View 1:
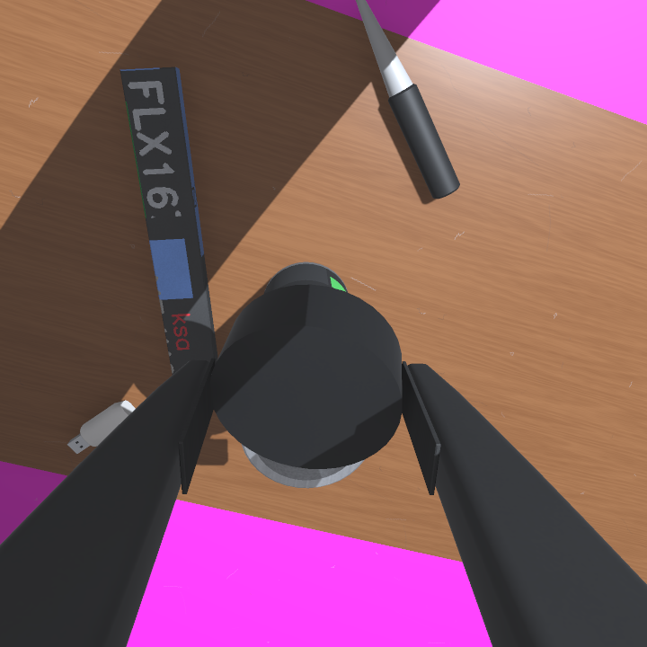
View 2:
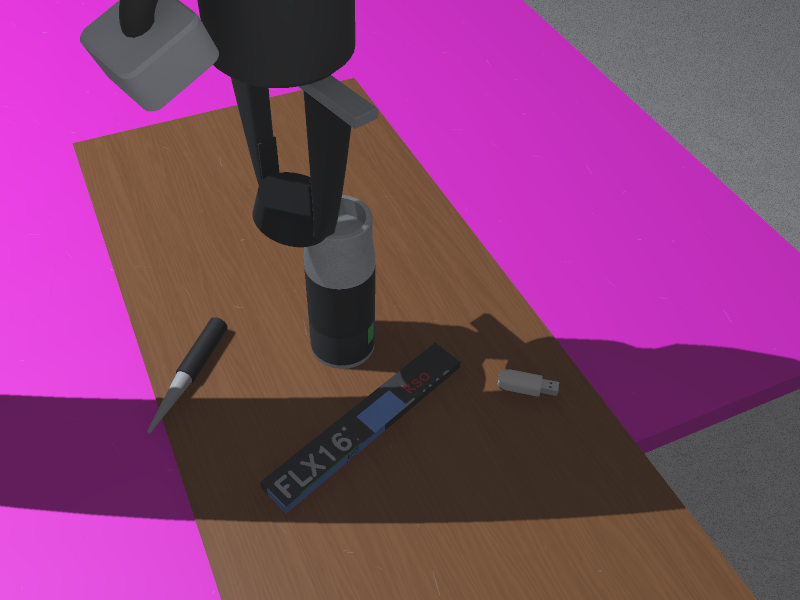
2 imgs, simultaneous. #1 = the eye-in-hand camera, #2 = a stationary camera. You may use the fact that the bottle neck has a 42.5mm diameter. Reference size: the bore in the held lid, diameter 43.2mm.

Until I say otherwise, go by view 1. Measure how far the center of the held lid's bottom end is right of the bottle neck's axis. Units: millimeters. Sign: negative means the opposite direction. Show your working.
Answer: Leading end at [314, 358], bottle neck at [307, 434]
Gap along the axis ≈ 14.8 mm
Pushed straight on, it lands at [313, 337]
Its miss has a component of 7.9 px right
Scale that way ≈ 3.31 px/mm
Offset = 7.9 / 3.31 = 2.4 mm
Answer: 2.4

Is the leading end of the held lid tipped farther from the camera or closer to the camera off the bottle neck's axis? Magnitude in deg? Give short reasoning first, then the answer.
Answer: Leading end at [314, 358]
10 mm back along its center line: [308, 384]
If it were straight, that would be at [314, 376]
The difference has a component of 8.4 px farther from the camera
At about 3.61 px/mm, that's 8.4 / 3.61 = 2.3 mm
Its tail end leans asin(2.3 / 10) = 13° that way, so its leading end points closer to the camera
Answer: 13° closer

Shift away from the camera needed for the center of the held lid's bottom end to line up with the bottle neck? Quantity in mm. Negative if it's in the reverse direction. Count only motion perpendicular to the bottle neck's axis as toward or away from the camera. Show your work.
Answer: View 1: leading end at [314, 358], bottle neck at [307, 434]
View 2: leading end at [291, 220], bottle neck at [338, 216]
Let g be the gap along the axis, d the offset away from view 1's camera, and s the offset to the right in view 1
s ≈ 2.4 mm
In view 1 it looks -19.5 mm out along the axis: 0.55 g + 0.83 d - 0.01 s = -19.5
In view 2 it looks -27.4 mm across the axis (right is positive): 0.78 d - 0.63 s = -27.4
Solving: g = 14.7 mm, d = -33.2 mm
Answer: 33.2

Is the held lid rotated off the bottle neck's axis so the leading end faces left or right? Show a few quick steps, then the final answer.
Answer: Leading end at [314, 358]
10 mm back along its center line: [308, 384]
If it were straight, that would be at [314, 376]
The difference has a component of 6.1 px left
At about 4.04 px/mm, that's 6.1 / 4.04 = 1.5 mm
Its tail end leans asin(1.5 / 10) = 9° that way, so its leading end points right
Answer: Right
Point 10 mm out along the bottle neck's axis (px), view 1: [307, 453]
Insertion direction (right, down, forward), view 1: [-0.04, -0.36, 0.93]
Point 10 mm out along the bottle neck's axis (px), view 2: [337, 204]
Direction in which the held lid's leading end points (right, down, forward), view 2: [-0.30, 0.67, 0.67]
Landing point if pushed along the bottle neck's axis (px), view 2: [293, 238]

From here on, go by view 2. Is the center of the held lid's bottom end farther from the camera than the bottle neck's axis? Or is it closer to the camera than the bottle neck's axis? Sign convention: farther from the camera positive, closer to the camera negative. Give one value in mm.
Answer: -17.8

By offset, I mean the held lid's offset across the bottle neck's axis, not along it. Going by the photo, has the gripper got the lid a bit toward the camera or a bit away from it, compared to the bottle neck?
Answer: A bit toward the camera, 17.8 mm.
